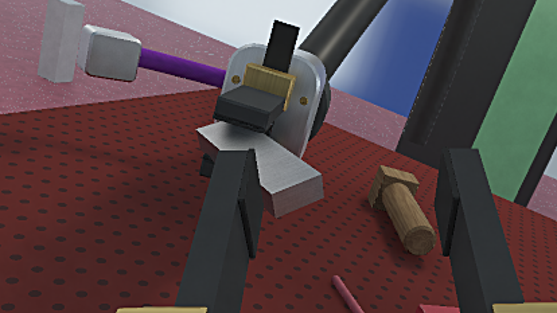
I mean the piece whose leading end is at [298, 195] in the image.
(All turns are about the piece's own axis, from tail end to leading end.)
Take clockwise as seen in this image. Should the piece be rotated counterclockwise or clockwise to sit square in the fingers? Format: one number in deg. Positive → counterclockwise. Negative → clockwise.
-26
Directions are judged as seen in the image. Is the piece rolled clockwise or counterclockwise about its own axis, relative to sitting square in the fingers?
Counterclockwise
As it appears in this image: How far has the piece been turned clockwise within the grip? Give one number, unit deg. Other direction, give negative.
-26
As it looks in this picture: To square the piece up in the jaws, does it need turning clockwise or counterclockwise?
Clockwise
